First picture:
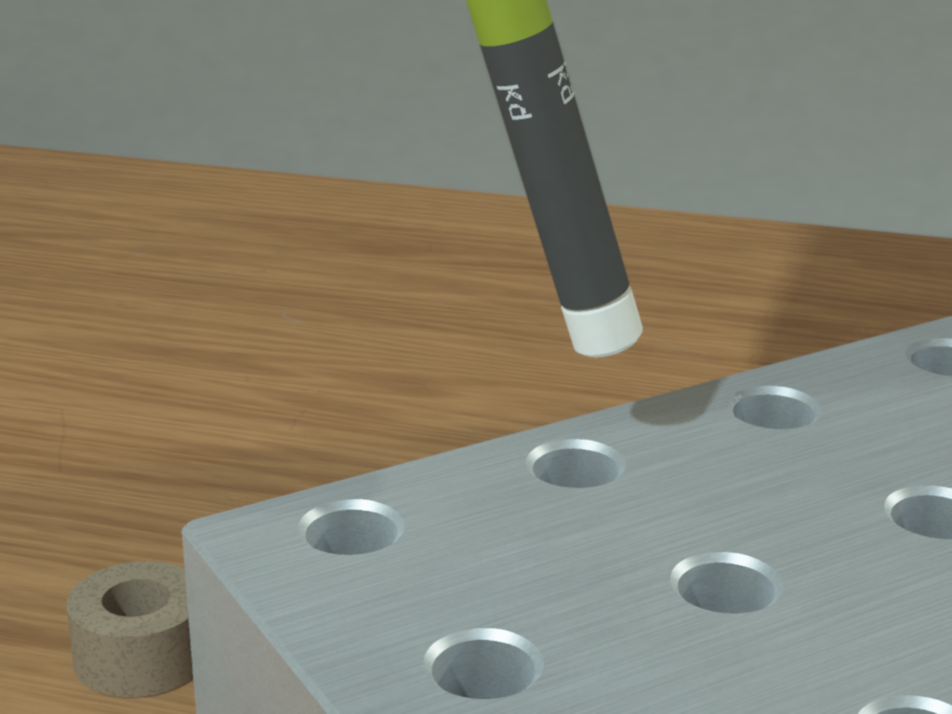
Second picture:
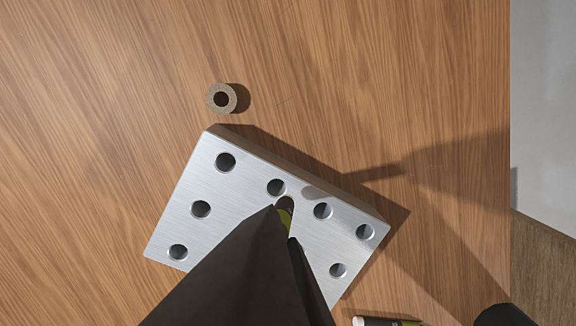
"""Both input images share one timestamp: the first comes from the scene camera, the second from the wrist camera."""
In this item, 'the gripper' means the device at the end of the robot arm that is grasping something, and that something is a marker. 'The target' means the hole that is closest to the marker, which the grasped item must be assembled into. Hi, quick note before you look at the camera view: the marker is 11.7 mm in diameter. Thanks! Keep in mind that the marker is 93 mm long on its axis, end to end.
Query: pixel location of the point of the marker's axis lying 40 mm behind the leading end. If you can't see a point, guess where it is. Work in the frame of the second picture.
[281, 215]
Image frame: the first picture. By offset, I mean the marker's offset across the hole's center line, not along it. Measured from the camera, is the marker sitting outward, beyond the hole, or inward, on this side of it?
Outward
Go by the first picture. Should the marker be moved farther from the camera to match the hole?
No
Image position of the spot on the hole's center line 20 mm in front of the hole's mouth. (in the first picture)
[579, 355]
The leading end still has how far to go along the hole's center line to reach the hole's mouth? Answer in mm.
20.5 mm
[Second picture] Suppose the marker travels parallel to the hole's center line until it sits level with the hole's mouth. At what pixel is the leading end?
[284, 191]
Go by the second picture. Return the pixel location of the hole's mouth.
[276, 188]
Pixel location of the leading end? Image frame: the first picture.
[609, 342]
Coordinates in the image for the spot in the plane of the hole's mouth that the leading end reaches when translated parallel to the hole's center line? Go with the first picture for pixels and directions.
[605, 452]
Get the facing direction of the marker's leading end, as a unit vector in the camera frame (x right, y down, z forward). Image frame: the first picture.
[0.29, 0.87, 0.40]
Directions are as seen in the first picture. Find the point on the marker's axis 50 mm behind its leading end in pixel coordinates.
[523, 57]
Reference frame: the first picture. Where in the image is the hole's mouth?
[575, 463]
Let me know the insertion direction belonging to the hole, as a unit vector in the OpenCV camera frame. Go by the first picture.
[0.00, 0.90, 0.43]
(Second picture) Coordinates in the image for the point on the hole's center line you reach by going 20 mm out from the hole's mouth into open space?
[277, 199]
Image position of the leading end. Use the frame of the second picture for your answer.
[286, 202]
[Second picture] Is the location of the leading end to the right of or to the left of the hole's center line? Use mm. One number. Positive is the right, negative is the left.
+5.5
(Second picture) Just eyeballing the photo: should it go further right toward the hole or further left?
It should go further left.
